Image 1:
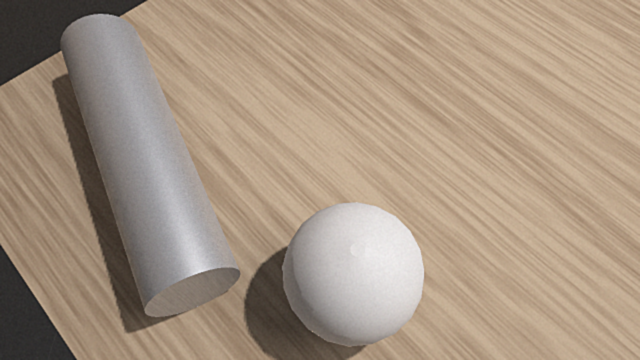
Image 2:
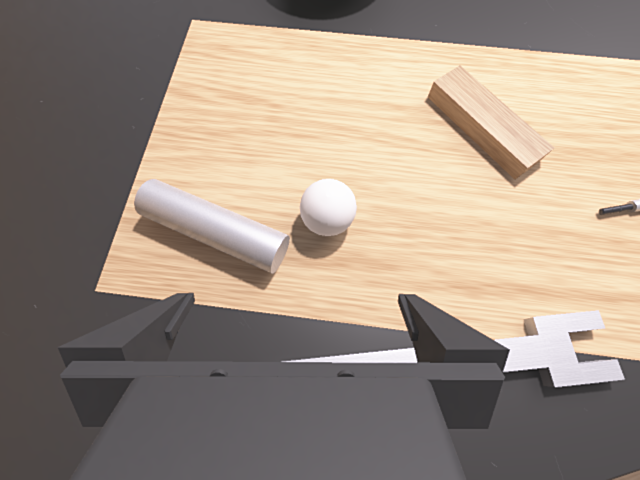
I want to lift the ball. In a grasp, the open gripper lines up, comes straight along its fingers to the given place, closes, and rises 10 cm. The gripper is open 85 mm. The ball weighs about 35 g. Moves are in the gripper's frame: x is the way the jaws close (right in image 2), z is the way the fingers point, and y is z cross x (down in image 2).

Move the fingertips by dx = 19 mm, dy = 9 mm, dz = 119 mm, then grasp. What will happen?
The fingers miss it, and close on air.

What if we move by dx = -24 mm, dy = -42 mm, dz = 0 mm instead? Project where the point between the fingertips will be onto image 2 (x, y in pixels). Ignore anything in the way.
(226, 201)

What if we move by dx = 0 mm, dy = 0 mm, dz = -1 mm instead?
(296, 298)
